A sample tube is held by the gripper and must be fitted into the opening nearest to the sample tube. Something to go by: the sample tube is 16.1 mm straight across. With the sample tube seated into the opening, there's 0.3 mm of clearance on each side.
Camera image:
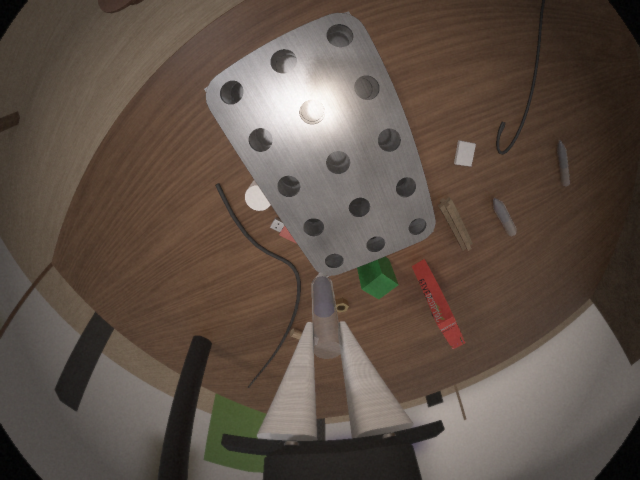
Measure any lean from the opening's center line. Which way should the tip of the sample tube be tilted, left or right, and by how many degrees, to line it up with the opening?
Right, 2 degrees
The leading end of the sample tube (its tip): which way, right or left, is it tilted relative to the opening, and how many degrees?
Left, 2°
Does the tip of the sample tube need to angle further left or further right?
Further right
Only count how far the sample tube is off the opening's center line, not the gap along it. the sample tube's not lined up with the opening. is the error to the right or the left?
to the left
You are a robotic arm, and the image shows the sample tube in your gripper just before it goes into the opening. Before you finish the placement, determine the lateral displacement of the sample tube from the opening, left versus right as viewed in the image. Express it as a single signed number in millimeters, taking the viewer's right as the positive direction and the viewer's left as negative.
-12 mm
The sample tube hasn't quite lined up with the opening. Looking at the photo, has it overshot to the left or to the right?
It has overshot to the left.
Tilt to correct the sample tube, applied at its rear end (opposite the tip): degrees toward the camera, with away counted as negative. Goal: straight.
-10°
